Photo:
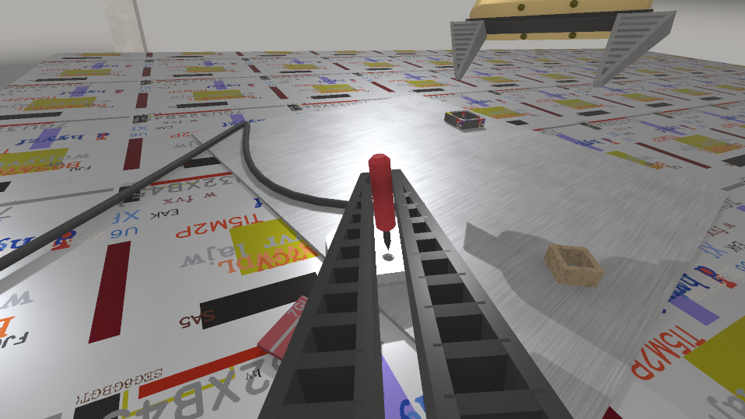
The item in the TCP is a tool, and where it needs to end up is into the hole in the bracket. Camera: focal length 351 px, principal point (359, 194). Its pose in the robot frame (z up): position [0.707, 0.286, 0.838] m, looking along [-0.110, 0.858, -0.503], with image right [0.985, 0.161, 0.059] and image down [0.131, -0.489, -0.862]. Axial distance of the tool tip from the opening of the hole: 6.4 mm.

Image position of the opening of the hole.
(388, 257)

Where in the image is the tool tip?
(388, 249)

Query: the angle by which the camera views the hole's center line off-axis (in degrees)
50°

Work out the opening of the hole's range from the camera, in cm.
18.3 cm

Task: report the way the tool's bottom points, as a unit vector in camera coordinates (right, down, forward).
[0.12, 0.87, 0.47]

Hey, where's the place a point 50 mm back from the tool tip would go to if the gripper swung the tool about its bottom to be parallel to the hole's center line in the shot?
(400, 158)

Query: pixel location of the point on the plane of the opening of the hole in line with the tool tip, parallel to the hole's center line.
(387, 259)

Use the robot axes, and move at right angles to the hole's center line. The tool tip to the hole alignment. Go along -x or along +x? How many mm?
+x, 0.4 mm

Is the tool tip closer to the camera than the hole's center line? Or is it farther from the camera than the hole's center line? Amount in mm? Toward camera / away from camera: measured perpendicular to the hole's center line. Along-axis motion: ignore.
closer, 2.1 mm

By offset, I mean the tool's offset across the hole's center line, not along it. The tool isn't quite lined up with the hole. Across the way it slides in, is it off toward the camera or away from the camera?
toward

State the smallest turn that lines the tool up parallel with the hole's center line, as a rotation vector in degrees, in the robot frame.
[0, 10, 0]

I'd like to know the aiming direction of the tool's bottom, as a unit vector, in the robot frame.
[0.18, 0.00, -0.98]

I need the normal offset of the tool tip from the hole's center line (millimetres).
2.2 mm
